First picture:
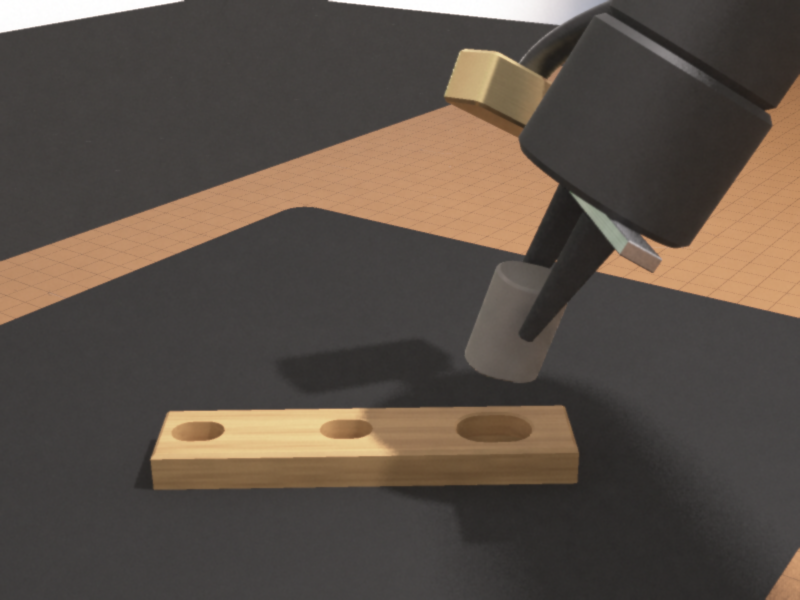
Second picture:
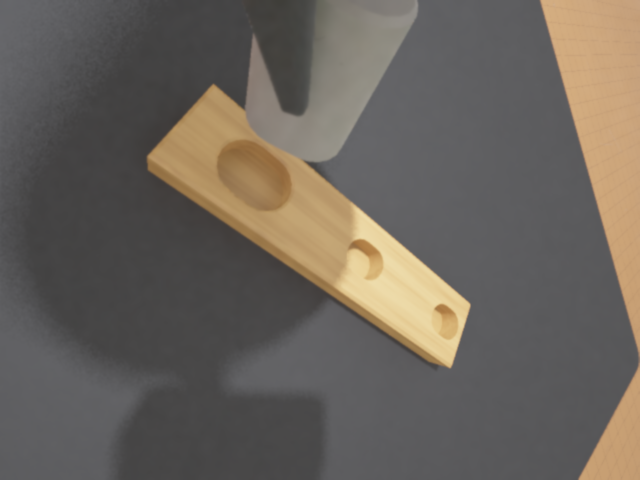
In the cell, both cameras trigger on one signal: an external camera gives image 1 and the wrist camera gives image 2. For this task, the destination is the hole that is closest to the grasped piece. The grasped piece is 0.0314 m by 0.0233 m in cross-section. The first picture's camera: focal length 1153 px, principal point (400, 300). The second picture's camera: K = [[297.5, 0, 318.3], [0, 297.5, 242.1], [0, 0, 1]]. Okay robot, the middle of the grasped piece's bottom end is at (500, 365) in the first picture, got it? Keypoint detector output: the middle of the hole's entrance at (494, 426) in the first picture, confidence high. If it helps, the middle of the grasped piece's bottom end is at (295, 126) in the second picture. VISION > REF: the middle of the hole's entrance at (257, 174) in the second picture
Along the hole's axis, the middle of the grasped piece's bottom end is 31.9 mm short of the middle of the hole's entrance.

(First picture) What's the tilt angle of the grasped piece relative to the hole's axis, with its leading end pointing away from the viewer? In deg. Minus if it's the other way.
5
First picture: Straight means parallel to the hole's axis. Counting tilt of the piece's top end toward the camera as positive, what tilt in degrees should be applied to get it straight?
-5°
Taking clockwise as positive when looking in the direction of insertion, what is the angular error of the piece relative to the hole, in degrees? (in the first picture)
-5°
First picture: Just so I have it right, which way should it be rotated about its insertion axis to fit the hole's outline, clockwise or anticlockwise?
Clockwise
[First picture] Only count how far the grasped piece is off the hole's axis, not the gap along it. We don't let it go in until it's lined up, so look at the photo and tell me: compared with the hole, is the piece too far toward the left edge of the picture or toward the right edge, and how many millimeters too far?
Toward the right edge, 2 mm
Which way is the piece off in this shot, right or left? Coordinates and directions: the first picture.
It's off to the right.
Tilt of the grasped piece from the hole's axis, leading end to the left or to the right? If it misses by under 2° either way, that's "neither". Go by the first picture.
left
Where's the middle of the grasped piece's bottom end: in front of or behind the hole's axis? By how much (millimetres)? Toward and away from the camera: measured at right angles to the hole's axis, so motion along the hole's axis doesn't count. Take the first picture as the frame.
6 mm in front
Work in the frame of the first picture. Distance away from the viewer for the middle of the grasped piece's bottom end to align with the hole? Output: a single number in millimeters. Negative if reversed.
6
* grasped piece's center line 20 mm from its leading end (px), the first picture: (516, 325)
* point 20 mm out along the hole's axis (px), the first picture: (495, 384)
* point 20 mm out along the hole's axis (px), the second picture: (274, 157)
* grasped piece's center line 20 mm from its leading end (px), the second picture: (313, 71)
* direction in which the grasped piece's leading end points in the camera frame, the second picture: [-0.30, 0.35, 0.89]
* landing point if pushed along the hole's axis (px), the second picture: (263, 161)
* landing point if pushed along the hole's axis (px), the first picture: (498, 434)
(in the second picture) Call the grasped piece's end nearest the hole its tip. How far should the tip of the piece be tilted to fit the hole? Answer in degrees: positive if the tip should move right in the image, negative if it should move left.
-11°
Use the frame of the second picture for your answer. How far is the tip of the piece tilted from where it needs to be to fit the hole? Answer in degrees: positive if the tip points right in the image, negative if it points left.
+11°
